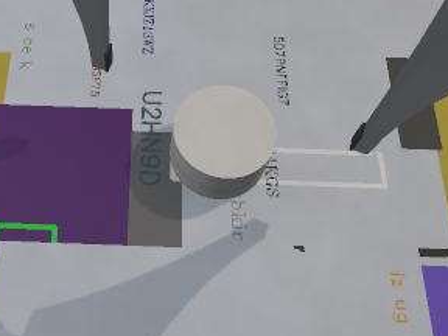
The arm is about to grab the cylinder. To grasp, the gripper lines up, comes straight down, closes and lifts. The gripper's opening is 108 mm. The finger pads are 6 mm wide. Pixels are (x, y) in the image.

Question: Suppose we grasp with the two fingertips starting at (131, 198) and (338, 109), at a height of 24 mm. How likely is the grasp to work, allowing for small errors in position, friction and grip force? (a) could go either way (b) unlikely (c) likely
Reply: a
